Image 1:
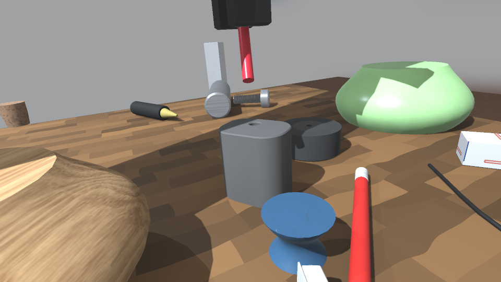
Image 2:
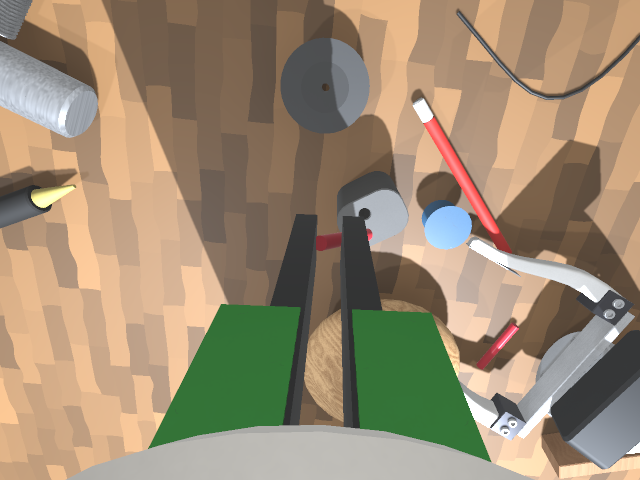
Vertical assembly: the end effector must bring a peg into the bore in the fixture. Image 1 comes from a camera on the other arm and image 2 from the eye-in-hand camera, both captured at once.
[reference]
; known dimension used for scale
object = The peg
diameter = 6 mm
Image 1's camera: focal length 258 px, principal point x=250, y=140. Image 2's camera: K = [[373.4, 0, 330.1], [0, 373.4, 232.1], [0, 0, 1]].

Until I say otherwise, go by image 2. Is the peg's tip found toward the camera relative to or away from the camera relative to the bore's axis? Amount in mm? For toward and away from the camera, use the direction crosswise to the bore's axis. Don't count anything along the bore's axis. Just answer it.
Away, 1.9 mm
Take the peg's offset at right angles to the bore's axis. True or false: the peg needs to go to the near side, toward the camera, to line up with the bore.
True
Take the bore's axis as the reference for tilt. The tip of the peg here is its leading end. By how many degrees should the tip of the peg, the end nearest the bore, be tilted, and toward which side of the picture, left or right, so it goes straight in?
24.4° to the left
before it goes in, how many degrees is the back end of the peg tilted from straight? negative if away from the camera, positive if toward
+23.8°
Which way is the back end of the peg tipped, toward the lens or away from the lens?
Toward the lens
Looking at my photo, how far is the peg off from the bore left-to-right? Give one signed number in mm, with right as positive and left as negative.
-0.9 mm
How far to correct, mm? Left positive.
-0.9 mm
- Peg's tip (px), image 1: x=248, y=80
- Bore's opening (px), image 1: x=255, y=123
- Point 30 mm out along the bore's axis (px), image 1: x=251, y=67
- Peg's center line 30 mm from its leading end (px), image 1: x=243, y=29
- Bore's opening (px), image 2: x=364, y=213
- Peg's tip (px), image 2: x=366, y=234
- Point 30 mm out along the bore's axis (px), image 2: x=369, y=235
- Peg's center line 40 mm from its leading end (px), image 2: x=324, y=242
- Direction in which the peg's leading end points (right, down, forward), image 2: [0.49, -0.07, 0.87]
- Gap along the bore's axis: 23.5 mm
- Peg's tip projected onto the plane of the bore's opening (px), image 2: x=363, y=217
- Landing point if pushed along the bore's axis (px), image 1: x=251, y=124
